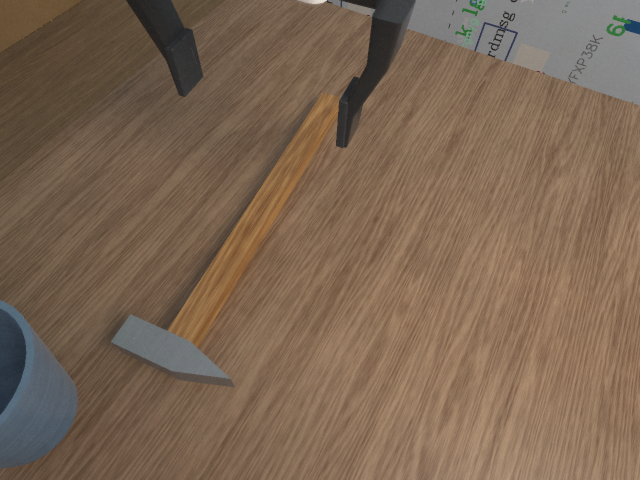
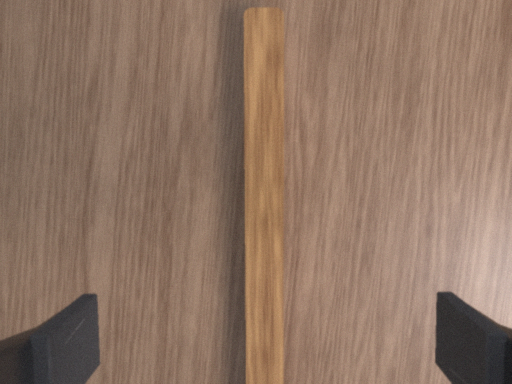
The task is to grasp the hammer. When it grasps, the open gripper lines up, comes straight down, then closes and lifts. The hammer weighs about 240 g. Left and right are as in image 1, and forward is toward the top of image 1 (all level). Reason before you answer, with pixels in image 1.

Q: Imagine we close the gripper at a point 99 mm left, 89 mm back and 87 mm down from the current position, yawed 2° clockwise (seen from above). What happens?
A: Open fingertips: [64, 264] and [187, 325]
Their height above the table: 7 mm
Way in: a finger hits the hammer at [177, 336].
Answer: A finger hits the hammer on the way in.
